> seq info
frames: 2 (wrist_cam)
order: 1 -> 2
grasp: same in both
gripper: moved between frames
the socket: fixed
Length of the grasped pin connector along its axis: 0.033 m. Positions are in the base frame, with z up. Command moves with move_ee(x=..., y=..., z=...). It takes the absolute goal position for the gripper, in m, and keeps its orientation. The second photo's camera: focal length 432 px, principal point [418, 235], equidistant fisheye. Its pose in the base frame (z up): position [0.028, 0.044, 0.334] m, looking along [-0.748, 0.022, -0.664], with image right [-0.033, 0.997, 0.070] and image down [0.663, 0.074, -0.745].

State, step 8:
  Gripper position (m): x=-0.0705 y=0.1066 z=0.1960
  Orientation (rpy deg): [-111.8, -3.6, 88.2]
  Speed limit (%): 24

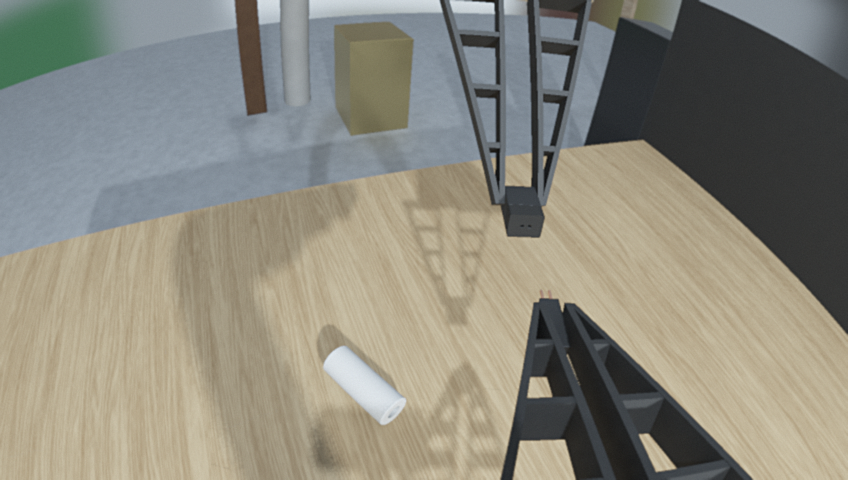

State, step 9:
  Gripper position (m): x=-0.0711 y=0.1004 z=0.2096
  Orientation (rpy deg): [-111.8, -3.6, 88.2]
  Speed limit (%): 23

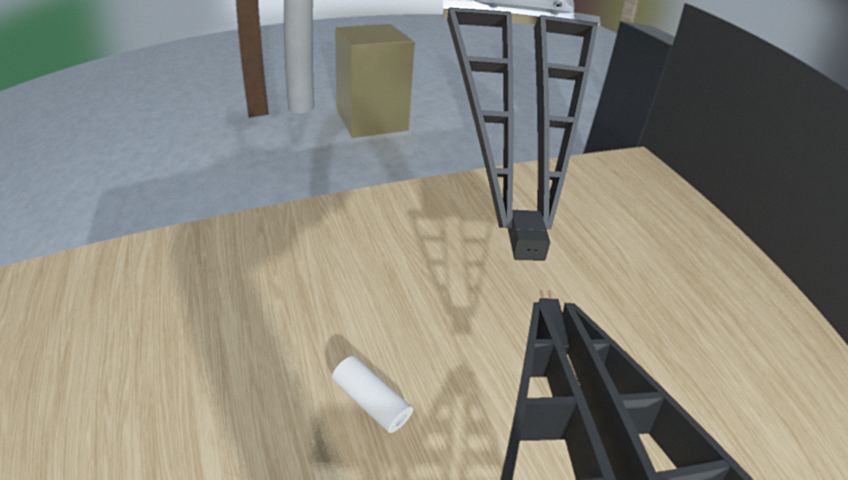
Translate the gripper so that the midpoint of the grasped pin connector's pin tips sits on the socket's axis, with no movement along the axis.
move_ee(x=-0.0709, y=0.1007, z=0.2060)

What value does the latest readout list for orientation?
[-111.8, -3.6, 88.2]

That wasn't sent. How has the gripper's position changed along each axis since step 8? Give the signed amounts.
x=-0.0006 y=-0.0062 z=0.0136

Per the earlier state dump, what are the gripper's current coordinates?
x=-0.0711 y=0.1004 z=0.2096
